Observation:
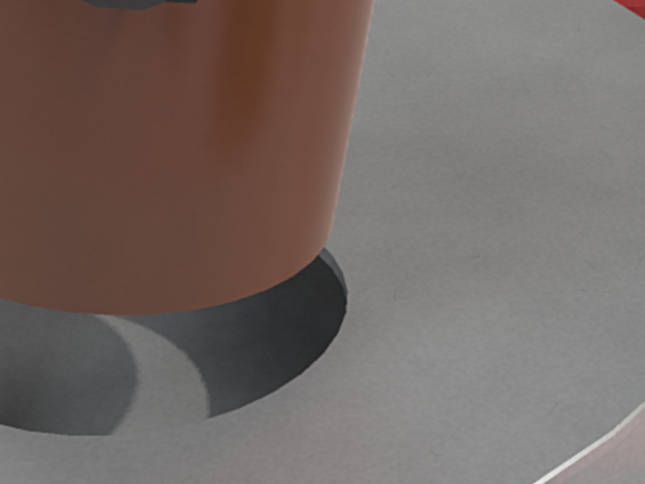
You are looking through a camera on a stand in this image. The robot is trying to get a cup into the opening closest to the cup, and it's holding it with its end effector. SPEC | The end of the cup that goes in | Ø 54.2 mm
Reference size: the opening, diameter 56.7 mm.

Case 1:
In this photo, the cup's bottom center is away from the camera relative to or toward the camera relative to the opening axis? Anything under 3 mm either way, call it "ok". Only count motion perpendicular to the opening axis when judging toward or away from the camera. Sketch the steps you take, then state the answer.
Bottom at [122, 202], opening at [129, 300]
Gap along the axis ≈ 12.0 mm
Pushed straight in, it lands at [131, 280]
Its miss has a component of 20.1 px away from the camera
Scale that way ≈ 4.07 px/mm
Offset = 20.1 / 4.07 = 4.9 mm
So: Away
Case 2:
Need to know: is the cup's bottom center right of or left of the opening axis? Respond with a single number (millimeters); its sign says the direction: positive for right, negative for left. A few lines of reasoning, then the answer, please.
Bottom at [122, 202], opening at [129, 300]
Gap along the axis ≈ 12.0 mm
Pushed straight in, it lands at [131, 280]
Its miss has a component of 3.9 px right
Scale that way ≈ 7.83 px/mm
Offset = 3.9 / 7.83 = 0.5 mm
So: 0.5
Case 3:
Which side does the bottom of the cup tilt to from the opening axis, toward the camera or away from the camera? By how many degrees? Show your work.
If it were straight, the cup would be seen about 61° from end-on
It's seen about 61° from end-on
Its rear end leans 61 - 61 = 0°
So: 0°
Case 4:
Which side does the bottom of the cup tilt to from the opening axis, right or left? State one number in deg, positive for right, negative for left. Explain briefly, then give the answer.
Bottom at [122, 202]
20 mm back along its center line: [124, 59]
If it were straight, that would be at [107, 60]
The difference has a component of 17.1 px right
At about 8.45 px/mm, that's 17.1 / 8.45 = 2.0 mm
Its rear end leans asin(2.0 / 20) = 6° that way, so its bottom points left
So: -6
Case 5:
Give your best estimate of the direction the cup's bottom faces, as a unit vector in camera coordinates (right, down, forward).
[-0.15, 0.85, 0.50]
